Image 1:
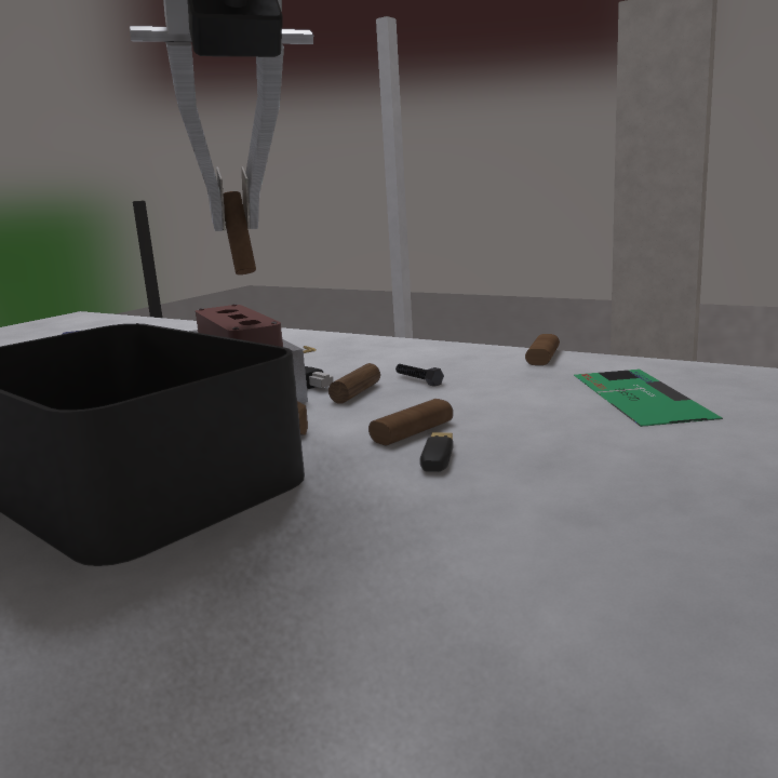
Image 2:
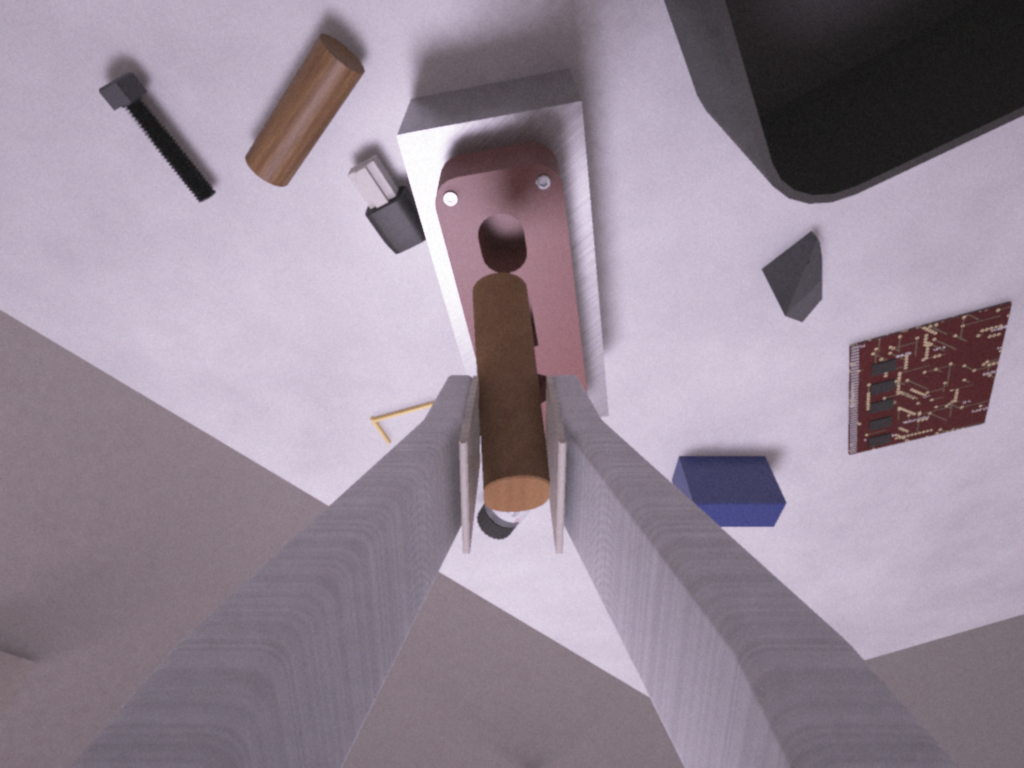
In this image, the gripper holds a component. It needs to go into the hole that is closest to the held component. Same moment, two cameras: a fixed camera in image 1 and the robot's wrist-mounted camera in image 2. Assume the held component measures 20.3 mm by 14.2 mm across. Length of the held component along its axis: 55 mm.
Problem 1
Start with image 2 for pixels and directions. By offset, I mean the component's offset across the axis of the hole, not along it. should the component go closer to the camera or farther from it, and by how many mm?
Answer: farther from the camera, 4 mm
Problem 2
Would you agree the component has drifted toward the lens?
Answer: Yes
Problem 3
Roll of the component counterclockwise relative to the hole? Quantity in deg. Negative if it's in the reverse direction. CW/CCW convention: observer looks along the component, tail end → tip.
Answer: -10
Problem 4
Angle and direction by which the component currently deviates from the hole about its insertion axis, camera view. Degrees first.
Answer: 10° clockwise
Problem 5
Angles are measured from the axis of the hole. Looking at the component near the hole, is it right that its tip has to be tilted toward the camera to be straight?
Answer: No
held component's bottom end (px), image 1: (246, 271)
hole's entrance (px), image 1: (249, 322)
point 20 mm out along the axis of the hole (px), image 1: (246, 295)
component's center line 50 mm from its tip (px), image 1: (231, 202)
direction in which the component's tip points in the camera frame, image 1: [0.20, 0.98, 0.01]
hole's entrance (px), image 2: (502, 244)
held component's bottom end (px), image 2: (499, 298)
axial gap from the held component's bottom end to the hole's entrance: 3.7 cm
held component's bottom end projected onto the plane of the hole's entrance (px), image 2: (499, 233)
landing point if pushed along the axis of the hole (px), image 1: (251, 323)
